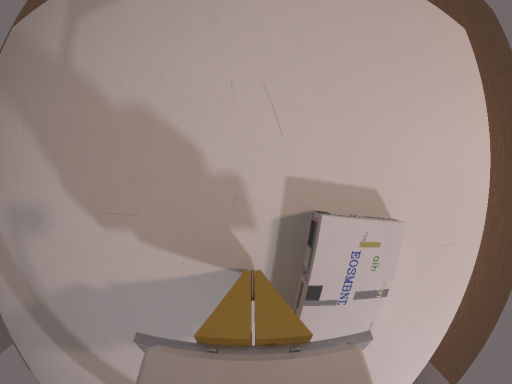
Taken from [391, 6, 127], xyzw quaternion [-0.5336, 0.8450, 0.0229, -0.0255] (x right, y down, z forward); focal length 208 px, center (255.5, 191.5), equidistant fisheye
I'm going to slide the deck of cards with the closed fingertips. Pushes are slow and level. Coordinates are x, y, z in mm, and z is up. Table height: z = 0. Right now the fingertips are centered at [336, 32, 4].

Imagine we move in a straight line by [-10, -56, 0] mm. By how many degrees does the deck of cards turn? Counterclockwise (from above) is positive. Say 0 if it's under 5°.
-16
